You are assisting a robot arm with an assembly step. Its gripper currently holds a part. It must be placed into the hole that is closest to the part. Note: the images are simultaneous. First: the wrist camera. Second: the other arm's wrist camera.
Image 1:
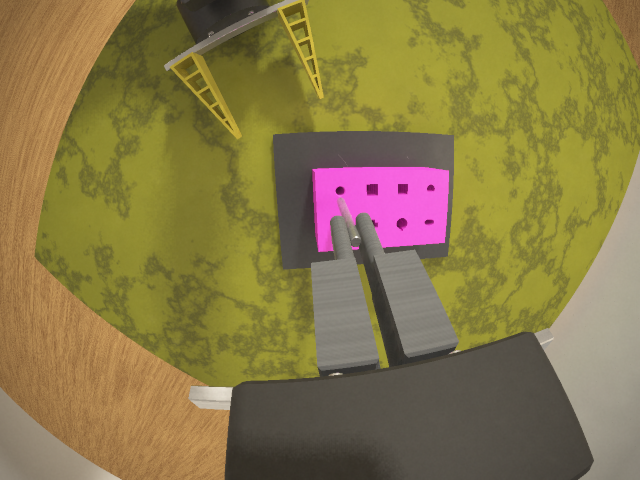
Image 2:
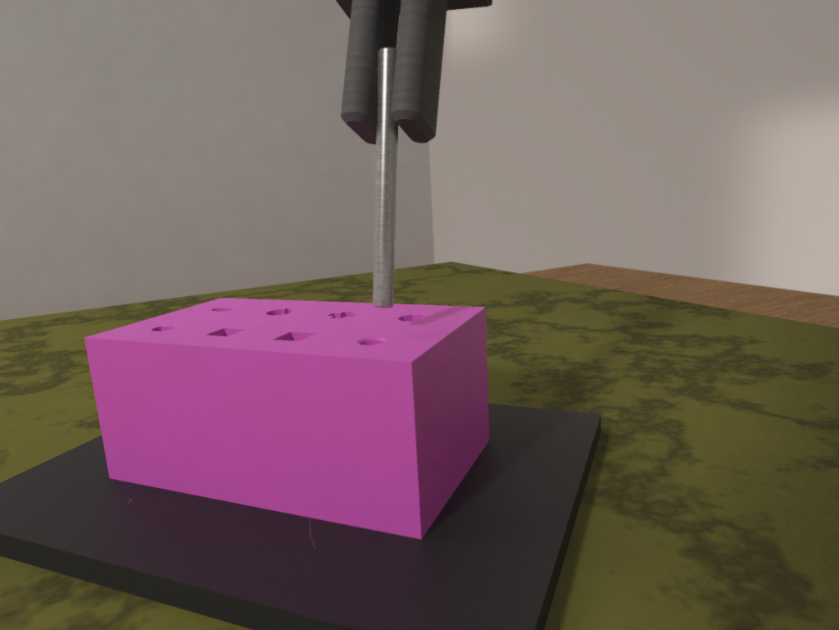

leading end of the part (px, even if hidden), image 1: (340, 201)
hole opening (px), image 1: (340, 191)
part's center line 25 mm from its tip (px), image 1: (345, 213)
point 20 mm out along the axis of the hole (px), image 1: (344, 195)
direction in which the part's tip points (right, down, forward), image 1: [-0.05, -0.42, 0.90]
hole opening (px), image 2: (371, 341)
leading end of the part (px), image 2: (383, 306)
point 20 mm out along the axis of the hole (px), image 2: (366, 267)
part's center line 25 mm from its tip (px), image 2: (385, 214)
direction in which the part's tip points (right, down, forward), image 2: [-0.03, 0.99, 0.11]
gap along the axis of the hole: 8.1 mm
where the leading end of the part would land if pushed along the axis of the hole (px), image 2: (385, 335)
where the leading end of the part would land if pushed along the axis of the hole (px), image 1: (339, 199)
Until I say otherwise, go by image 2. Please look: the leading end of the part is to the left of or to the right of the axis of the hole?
right
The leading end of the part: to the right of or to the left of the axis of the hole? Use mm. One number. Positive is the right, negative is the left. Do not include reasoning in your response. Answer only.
3.7
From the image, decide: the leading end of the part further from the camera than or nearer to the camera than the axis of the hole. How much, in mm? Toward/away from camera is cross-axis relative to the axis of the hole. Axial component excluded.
further, 5.0 mm
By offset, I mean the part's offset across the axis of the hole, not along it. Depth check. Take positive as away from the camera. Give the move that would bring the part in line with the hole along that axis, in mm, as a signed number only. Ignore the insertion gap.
-5.0
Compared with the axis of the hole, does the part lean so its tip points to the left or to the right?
left
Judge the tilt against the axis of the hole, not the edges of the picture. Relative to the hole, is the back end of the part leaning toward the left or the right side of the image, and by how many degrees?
Toward the right side, 5 degrees
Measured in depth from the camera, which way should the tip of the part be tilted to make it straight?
Away from the camera
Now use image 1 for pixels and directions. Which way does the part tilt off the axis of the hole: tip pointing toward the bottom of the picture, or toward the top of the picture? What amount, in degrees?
up, 8°
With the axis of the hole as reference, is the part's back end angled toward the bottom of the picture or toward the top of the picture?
down
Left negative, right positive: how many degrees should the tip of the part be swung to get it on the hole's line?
-2°
